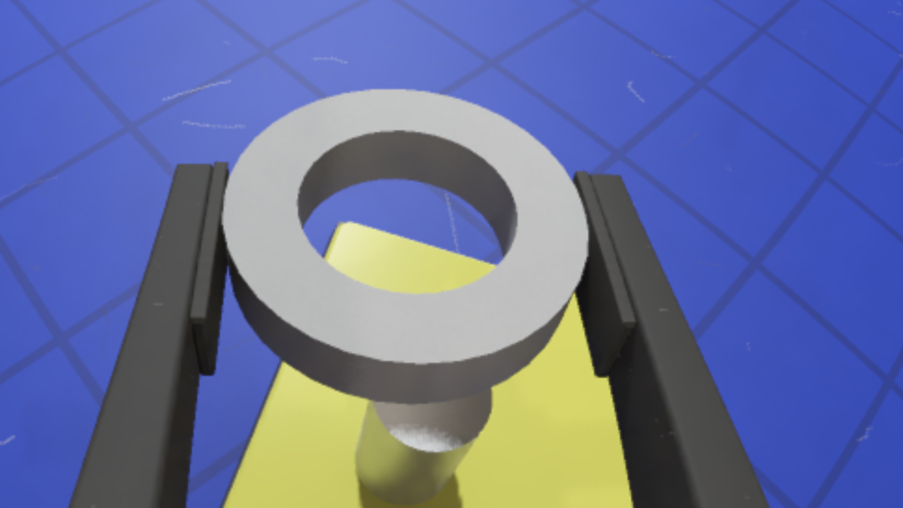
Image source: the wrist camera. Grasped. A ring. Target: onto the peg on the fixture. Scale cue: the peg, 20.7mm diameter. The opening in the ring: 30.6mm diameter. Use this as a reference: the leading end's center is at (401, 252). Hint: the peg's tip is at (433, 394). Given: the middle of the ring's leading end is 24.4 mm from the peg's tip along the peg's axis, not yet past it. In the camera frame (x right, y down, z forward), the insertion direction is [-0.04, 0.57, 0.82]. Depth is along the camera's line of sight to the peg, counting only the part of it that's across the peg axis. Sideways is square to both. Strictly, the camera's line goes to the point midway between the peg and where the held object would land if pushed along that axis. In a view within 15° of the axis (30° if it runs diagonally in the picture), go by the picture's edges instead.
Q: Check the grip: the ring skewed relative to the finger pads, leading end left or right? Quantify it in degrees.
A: 0.0°

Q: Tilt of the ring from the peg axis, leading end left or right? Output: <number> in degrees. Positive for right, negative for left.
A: +3.6

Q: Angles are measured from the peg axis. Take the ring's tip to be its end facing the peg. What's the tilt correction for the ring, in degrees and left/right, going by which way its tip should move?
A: 3.6° left

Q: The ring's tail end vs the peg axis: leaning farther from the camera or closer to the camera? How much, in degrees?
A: 5.0° farther

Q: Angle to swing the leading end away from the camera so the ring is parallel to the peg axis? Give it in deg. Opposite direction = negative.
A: +5.0

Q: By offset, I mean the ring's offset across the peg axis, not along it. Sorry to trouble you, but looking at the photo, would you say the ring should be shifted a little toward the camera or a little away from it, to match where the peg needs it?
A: toward

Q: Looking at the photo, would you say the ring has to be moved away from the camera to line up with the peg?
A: No
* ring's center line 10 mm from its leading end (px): (408, 206)
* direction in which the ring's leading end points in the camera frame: [-0.01, 0.65, 0.76]
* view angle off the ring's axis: 40.1°
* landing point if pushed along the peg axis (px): (382, 330)
